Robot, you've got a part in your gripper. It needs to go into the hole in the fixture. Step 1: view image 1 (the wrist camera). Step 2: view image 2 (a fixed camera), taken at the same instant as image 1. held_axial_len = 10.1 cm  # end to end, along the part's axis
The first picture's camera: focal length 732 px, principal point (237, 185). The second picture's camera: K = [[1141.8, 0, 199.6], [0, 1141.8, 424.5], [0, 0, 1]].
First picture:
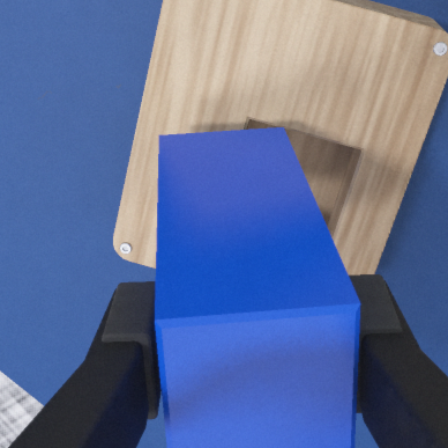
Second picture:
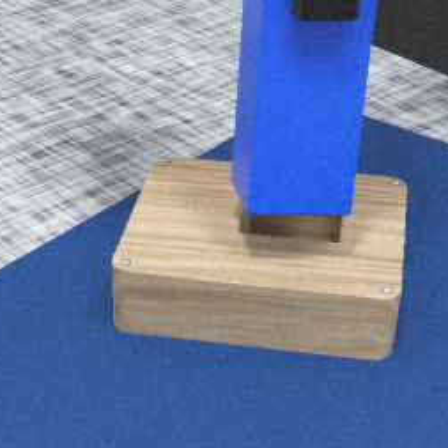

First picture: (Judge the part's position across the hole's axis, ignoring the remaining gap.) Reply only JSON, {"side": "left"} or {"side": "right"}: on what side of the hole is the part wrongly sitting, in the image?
{"side": "left"}
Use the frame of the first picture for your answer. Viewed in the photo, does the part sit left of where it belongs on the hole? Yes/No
Yes
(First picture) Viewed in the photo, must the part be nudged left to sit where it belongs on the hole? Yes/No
No
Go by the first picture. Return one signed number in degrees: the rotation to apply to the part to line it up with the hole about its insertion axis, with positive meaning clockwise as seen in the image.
16
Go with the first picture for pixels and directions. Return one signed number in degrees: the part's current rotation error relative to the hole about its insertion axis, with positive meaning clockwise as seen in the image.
-16
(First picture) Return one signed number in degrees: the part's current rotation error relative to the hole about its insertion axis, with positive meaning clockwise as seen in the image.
-16
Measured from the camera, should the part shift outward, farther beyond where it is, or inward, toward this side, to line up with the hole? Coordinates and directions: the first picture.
Outward
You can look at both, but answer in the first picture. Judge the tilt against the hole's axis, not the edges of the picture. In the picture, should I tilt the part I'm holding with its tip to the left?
No
